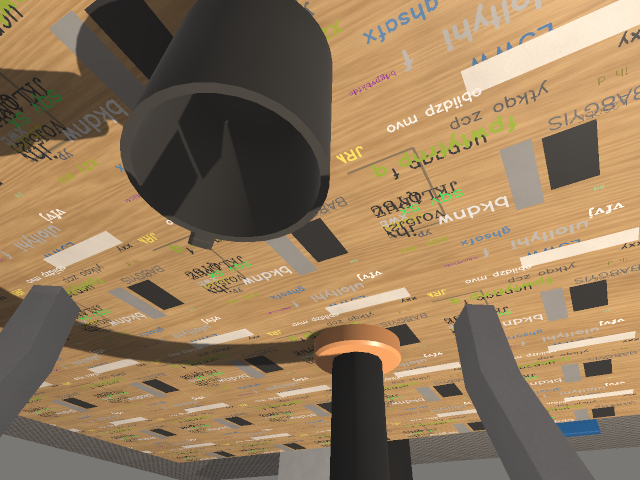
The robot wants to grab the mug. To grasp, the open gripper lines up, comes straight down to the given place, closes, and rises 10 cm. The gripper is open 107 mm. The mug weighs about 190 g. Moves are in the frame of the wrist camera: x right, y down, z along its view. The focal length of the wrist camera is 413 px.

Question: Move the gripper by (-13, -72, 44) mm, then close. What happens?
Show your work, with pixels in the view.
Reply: Open fingertips: (107, 92) and (387, 105)
Their height above the table: 54 mm
Way in: clear.
The fingers overlap it by 26 mm from their tips.
Width at the pads: 71 mm
Once gripped, the pads press on it about 20° from head-on.
Weight: about 190 g
Center of mass: (242, 118), 22 mm horizontally from the middle of where it's gripped
The pads can hold that.
Answer: It's held firmly, and lifts cleanly.
